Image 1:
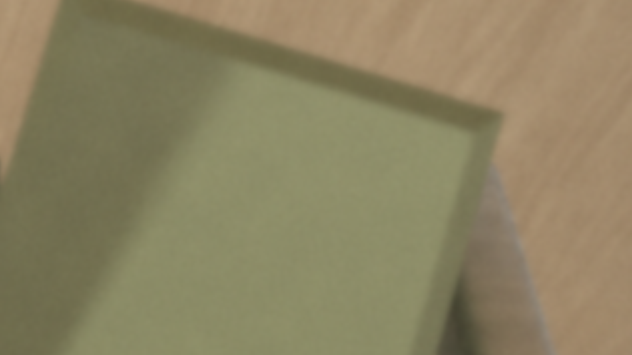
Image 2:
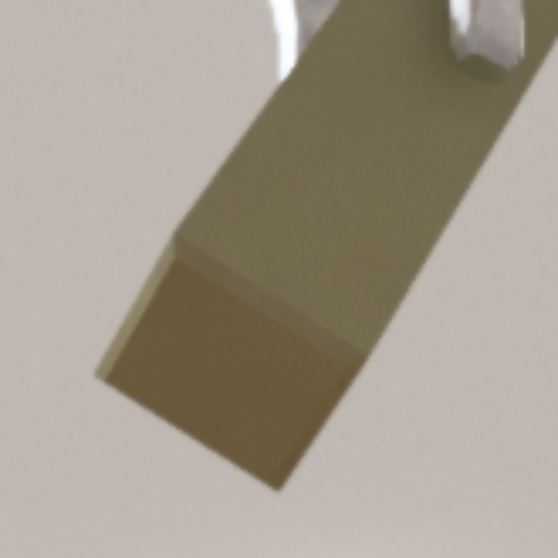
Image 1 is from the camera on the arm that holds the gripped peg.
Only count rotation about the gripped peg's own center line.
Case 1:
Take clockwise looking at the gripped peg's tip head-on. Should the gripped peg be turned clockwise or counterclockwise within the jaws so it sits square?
Clockwise

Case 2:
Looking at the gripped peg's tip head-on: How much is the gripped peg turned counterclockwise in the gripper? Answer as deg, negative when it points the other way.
16

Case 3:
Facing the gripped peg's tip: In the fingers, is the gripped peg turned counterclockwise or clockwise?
Counterclockwise
